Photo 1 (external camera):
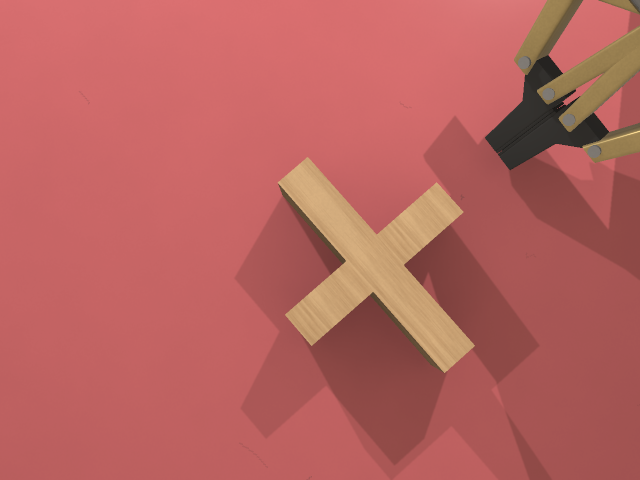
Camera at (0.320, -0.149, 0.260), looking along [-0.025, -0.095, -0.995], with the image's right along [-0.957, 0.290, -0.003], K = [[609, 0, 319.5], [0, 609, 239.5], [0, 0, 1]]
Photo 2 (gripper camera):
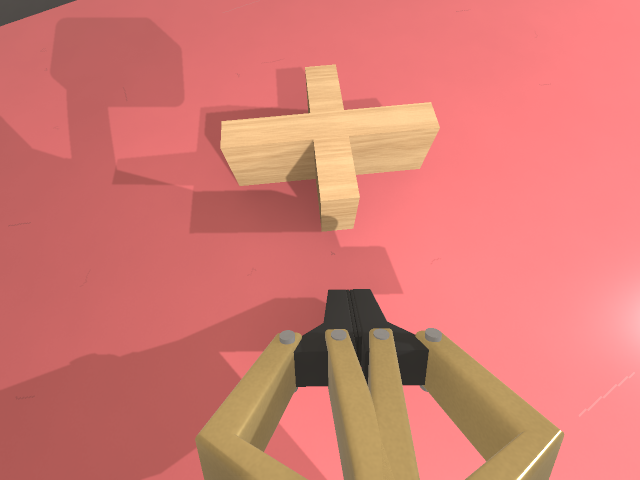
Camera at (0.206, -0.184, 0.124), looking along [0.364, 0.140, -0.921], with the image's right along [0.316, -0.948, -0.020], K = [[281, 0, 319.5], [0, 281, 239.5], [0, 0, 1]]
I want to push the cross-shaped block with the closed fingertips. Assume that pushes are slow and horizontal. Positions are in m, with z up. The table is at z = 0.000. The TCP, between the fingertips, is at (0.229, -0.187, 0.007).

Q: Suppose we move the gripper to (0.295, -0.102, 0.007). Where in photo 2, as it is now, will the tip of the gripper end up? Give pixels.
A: (232, 135)

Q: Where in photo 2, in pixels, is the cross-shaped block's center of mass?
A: (328, 146)

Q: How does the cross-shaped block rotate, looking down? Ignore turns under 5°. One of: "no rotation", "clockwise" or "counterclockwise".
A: clockwise

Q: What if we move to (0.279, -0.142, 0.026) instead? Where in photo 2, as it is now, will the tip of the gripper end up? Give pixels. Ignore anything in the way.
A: (286, 152)

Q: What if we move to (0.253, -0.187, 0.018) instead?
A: (368, 240)
